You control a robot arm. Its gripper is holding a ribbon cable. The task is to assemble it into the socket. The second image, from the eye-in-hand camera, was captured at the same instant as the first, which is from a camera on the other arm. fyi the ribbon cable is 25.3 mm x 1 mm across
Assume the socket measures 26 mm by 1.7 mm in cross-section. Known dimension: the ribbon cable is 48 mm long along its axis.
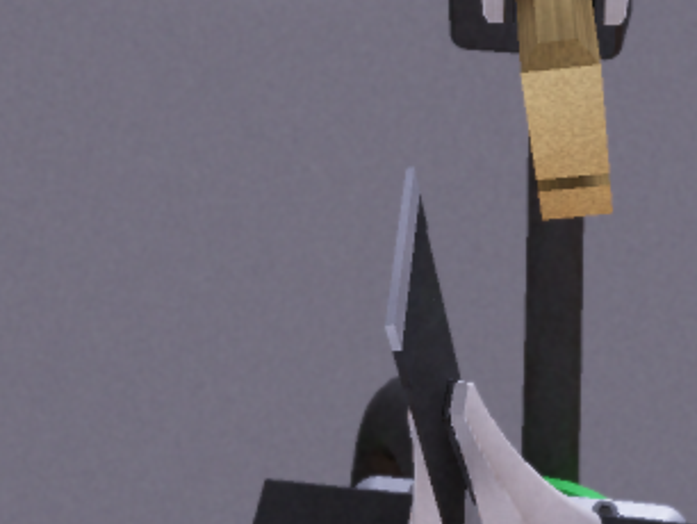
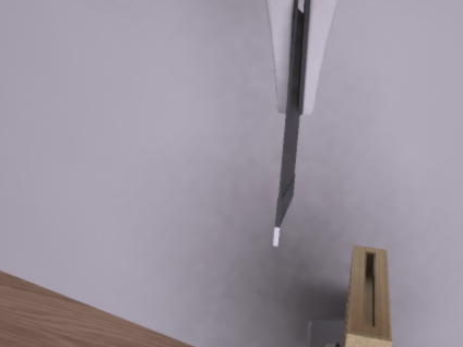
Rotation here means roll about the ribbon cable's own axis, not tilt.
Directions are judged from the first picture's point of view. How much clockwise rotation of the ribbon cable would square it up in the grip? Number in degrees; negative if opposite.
8

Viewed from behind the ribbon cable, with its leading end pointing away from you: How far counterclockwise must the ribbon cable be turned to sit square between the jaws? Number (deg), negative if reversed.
8

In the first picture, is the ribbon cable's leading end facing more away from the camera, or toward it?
toward
